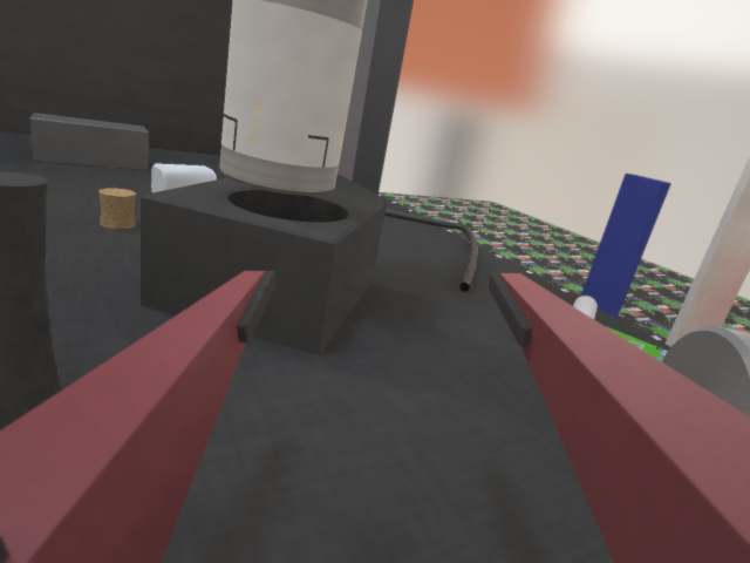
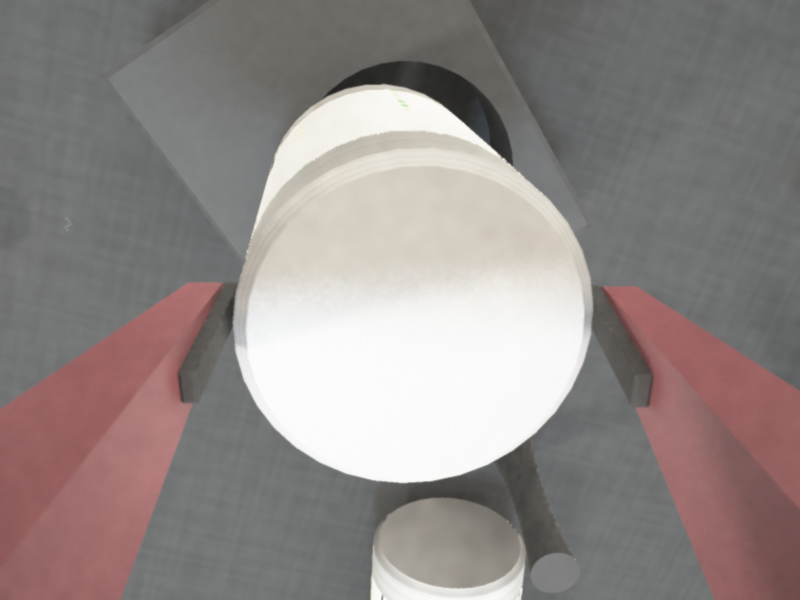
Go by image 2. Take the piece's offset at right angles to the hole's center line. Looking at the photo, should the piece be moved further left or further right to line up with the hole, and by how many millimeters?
Further right, 7.3 mm
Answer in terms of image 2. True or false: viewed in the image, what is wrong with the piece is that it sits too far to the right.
False
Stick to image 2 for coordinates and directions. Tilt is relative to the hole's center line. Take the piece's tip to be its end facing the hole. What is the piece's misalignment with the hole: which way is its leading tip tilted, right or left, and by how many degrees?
Left, 2 degrees
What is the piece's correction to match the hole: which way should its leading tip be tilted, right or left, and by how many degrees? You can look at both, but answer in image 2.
Right, 2 degrees
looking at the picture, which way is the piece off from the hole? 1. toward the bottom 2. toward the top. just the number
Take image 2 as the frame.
1
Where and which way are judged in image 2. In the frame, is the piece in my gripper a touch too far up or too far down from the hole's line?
down
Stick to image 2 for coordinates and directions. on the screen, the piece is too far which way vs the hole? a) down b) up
a
